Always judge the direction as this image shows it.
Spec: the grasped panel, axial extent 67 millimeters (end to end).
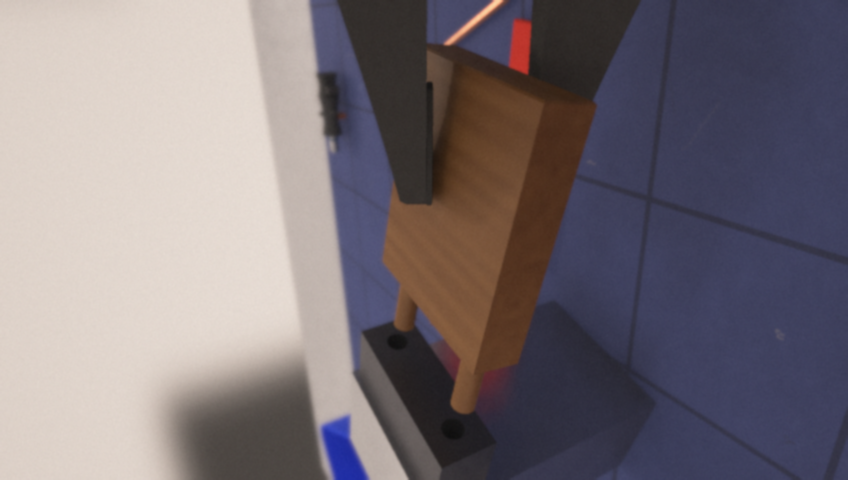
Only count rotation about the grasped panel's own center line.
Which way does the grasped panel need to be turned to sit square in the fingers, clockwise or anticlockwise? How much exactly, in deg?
27 degrees clockwise
